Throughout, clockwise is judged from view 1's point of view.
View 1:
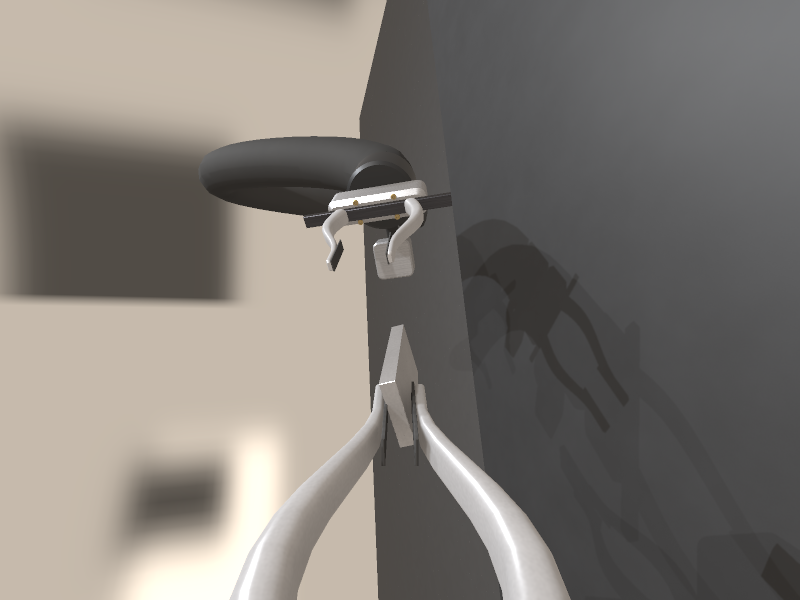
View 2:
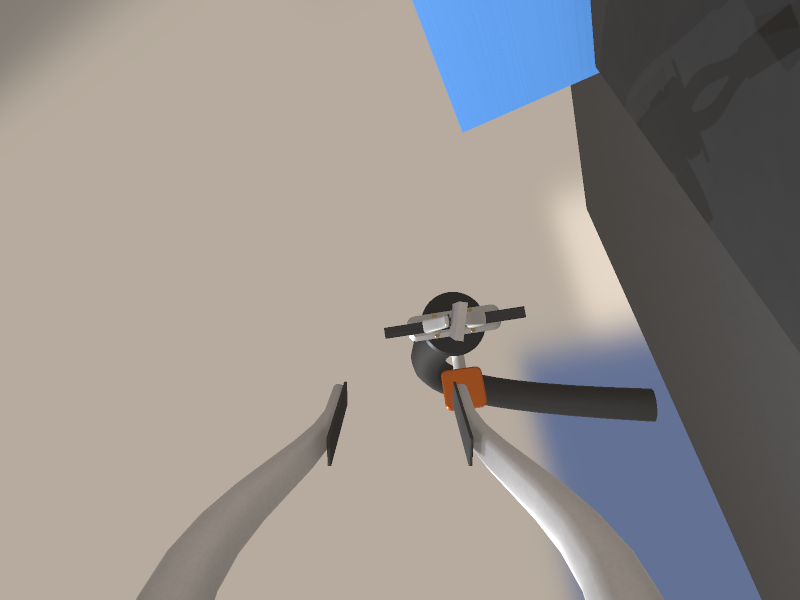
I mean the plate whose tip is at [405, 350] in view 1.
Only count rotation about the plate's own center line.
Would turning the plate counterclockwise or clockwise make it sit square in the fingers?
clockwise
